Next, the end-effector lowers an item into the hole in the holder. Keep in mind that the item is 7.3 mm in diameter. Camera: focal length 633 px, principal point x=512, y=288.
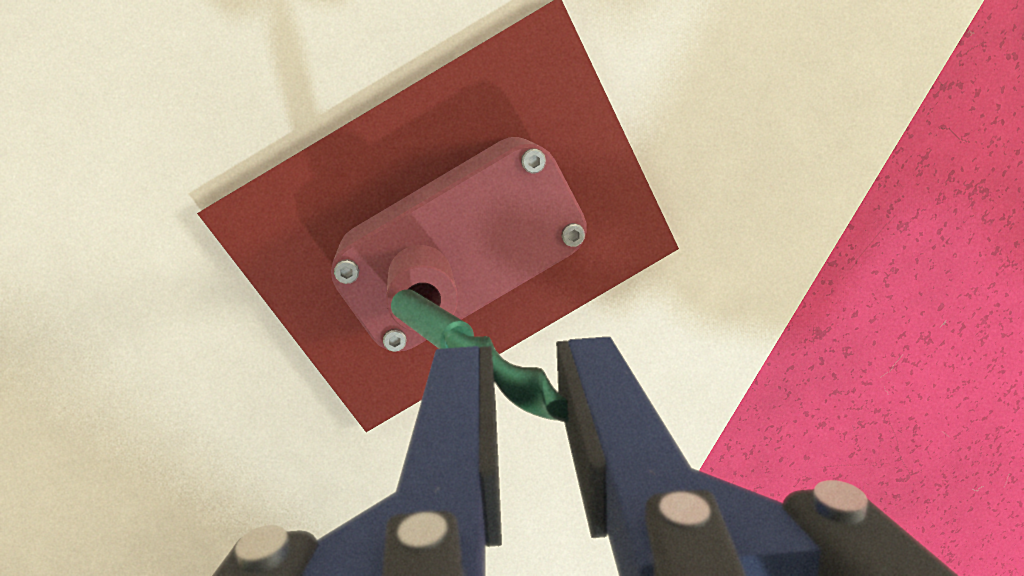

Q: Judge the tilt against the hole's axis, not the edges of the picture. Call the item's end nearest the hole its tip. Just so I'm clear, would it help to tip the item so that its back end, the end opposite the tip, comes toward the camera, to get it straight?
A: No

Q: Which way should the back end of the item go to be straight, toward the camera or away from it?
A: Away from the camera, by 4°.

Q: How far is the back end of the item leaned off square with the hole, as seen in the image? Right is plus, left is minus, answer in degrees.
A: 20°

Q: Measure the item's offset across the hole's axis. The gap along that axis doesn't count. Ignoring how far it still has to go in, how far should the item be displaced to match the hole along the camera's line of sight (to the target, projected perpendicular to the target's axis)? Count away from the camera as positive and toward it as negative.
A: +0.8 mm

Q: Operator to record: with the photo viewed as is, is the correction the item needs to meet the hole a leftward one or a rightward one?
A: Rightward
